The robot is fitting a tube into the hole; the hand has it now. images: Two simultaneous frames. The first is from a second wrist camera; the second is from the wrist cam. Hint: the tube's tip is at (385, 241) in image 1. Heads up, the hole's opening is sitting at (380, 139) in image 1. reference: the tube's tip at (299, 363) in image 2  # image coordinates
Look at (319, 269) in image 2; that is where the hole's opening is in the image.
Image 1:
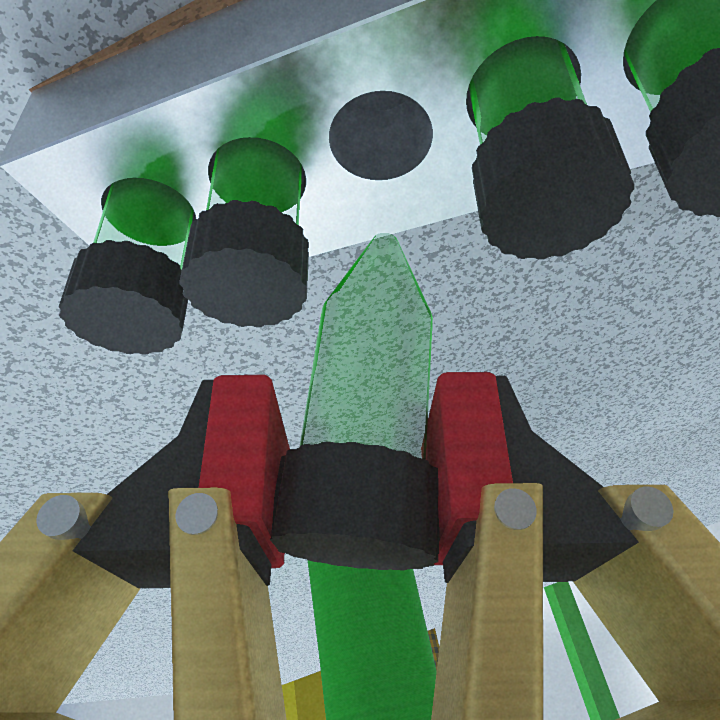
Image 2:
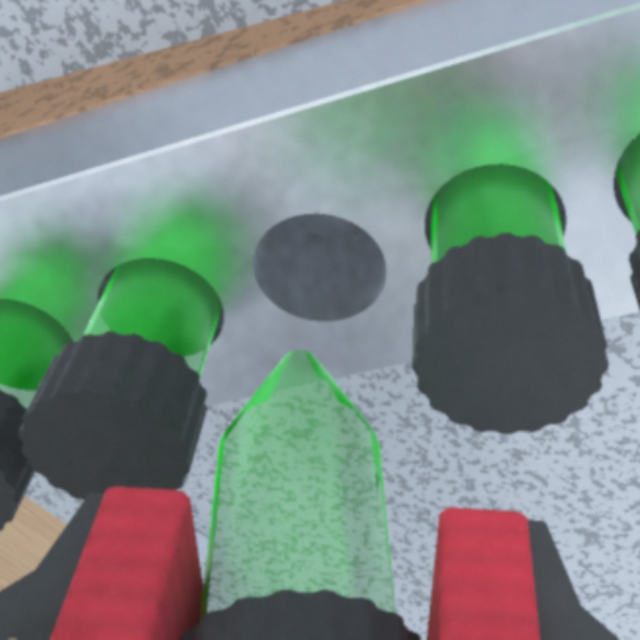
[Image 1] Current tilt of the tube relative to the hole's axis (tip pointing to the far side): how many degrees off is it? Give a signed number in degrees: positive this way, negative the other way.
-2
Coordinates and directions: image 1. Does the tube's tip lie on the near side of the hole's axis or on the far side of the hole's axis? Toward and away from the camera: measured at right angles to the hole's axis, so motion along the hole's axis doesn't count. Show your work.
Image 1: tip at (385, 241), hole at (380, 139)
Image 2: tip at (299, 363), hole at (319, 269)
Let g be the gap along the axis, d the offset away from image 1's camera, and s the offset to the right in image 1
s ≈ -0.2 mm
In image 1 it looks 16.8 mm out along the axis: 0.6 g + 0.8 d = 16.8
In image 2 it looks 12.1 mm out along the axis: 0.6 g - 0.78 d + 0.18 s = 12.1
Solving: g = 24.1 mm, d = 3.0 mm
Final answer: Far side
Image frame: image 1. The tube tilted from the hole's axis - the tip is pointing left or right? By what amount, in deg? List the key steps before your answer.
Tip at (385, 241)
50 mm back along its center line: (354, 529)
If it were straight, that would be at (400, 526)
The difference has a component of 46.8 px left
At about 7.6 px/mm, that's 46.8 / 7.6 = 6.2 mm
Its back end leans asin(6.2 / 50) = 7° that way, so its tip points right
Final answer: Right, 7 degrees
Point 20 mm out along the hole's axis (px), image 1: (384, 212)
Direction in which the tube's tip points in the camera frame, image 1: [0.10, -0.87, 0.48]
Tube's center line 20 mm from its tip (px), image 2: (299, 482)
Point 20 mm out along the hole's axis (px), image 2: (304, 359)
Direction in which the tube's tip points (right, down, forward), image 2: [-0.06, -0.54, 0.84]
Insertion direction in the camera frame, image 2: [0.06, -0.59, 0.81]
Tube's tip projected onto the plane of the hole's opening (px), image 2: (319, 253)
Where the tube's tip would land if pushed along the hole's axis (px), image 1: (380, 151)
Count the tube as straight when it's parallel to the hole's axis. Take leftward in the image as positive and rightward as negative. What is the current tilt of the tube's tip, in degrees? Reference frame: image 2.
6°
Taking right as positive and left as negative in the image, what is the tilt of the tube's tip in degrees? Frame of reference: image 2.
-6°
